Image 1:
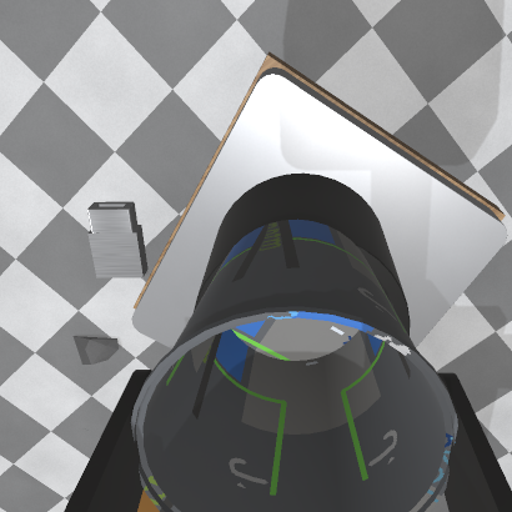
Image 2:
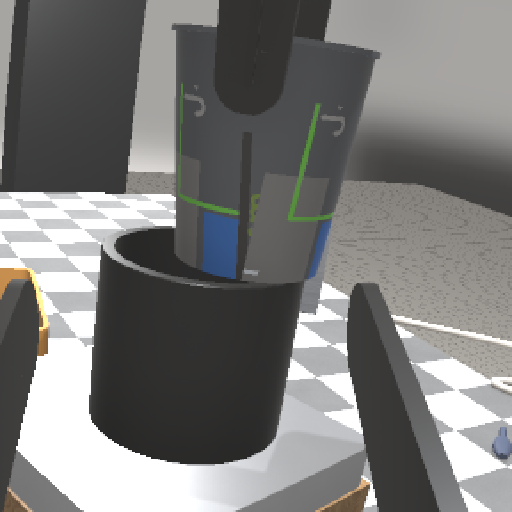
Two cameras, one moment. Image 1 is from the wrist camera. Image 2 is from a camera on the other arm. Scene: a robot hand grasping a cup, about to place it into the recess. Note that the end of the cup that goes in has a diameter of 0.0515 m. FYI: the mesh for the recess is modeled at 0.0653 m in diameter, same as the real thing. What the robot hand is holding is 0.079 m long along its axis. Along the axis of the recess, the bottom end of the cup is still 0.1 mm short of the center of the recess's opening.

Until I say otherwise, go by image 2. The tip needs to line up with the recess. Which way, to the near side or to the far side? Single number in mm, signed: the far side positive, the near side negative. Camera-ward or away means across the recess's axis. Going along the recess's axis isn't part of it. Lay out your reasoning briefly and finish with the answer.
Image 2: tip at (246, 259), recess at (204, 253)
Image 1: tip at (295, 295), recess at (300, 335)
Let g be the gap along the axis, d the offset away from image 2's camera, and s the offset to the right in image 2
s ≈ 15.2 mm
In image 2 it looks -0.3 mm out along the axis: 0.96 g + 0.27 d - 0.01 s = -0.3
In image 1 it looks -1.7 mm across the axis (right is positive): -0.98 d - 0.19 s = -1.7
Solving: g = 0.2 mm, d = -1.2 mm
Answer: 1.2
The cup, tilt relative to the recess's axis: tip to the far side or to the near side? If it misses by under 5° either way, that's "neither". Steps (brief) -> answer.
If it were straight, the cup would be seen about 74° from end-on
It's seen about 74° from end-on
Its back end leans 74 - 74 = 0°
Answer: neither
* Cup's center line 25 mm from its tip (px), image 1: (295, 333)
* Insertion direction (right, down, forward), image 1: [0.01, -0.53, 0.85]
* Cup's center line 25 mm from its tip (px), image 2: (256, 191)
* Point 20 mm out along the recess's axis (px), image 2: (211, 198)
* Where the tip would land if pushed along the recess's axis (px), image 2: (246, 259)
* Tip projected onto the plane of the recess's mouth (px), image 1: (295, 295)
